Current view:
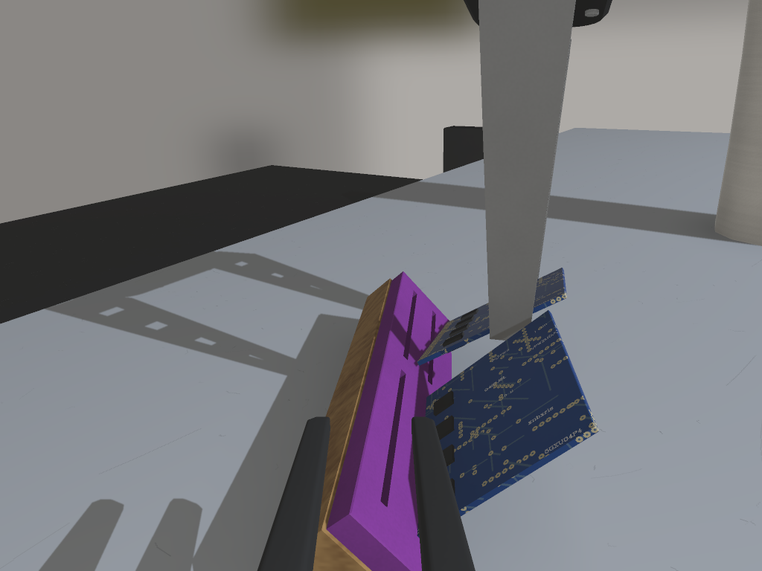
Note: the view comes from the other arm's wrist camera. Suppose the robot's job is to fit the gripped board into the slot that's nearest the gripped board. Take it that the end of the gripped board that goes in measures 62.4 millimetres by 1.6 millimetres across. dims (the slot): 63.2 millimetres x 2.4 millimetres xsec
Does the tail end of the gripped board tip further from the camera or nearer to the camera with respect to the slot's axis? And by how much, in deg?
1° further

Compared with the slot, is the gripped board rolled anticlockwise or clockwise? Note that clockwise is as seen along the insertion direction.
clockwise

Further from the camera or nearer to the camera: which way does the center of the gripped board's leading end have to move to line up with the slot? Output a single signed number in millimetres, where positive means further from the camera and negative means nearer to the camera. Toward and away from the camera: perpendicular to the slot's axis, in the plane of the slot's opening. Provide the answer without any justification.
-0.1

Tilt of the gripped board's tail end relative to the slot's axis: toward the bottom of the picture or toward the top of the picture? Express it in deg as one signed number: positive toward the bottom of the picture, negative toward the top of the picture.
11

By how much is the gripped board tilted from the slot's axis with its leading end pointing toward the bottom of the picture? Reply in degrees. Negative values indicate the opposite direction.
-11
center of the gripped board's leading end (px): [434, 341]
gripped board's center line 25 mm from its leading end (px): [490, 315]
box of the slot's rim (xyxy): [427, 310, 435, 385]
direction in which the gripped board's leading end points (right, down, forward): [-0.84, 0.44, 0.33]
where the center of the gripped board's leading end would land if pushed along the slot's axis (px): [432, 343]
